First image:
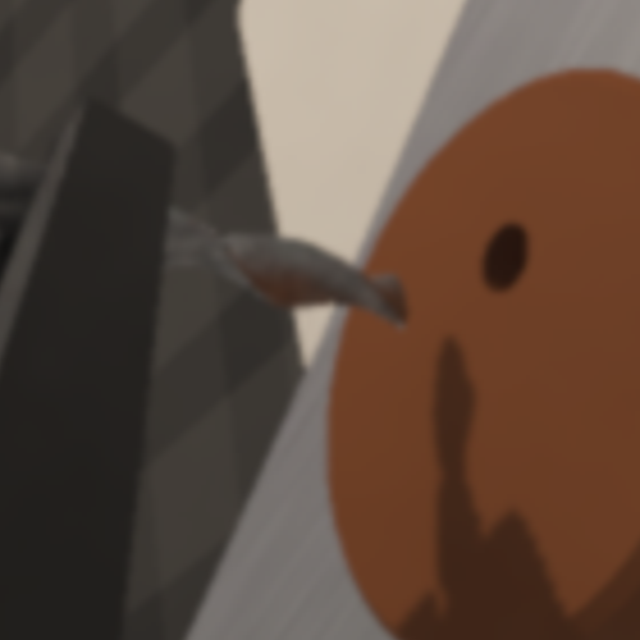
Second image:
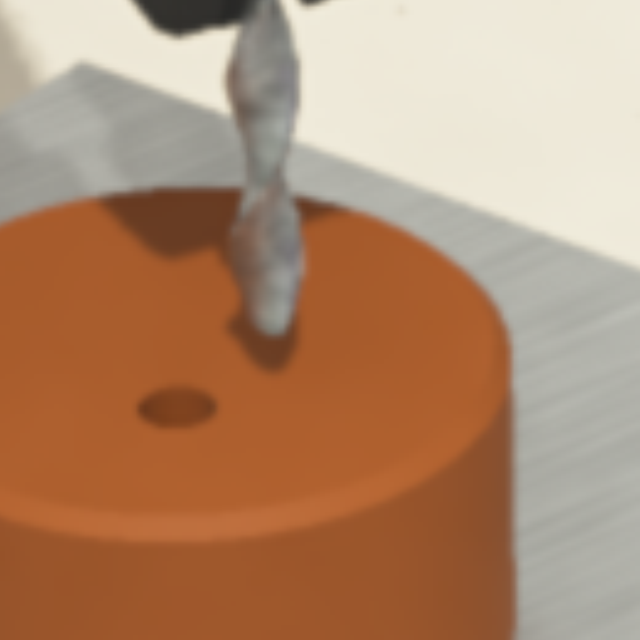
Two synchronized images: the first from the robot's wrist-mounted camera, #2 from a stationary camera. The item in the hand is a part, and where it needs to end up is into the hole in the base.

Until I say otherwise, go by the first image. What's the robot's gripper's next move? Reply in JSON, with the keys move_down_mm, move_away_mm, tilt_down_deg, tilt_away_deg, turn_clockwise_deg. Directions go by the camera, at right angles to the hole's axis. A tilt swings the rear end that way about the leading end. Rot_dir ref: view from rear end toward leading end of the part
{"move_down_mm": -6.1, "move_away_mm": -4.6, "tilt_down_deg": -2, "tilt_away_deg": -1, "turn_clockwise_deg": 0}
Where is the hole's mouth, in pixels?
(505, 257)
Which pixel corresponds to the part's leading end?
(396, 301)
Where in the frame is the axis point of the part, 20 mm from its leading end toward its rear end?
(188, 246)
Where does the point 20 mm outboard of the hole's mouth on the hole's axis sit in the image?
(307, 192)
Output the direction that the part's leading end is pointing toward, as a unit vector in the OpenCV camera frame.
[0.84, 0.32, 0.44]
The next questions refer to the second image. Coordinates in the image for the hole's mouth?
(177, 407)
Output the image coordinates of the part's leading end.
(266, 317)
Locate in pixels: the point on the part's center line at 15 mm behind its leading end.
(263, 140)
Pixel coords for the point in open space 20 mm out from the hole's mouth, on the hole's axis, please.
(164, 176)
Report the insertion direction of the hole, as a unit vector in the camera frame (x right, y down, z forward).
[0.00, 0.75, 0.67]
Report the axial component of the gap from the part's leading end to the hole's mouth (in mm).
6
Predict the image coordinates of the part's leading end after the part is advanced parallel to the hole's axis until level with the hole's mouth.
(269, 383)
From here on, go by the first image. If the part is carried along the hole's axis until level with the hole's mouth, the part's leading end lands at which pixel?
(450, 317)
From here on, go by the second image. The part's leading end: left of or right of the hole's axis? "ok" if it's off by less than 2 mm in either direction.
Right
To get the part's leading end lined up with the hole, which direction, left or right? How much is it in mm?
7 mm left
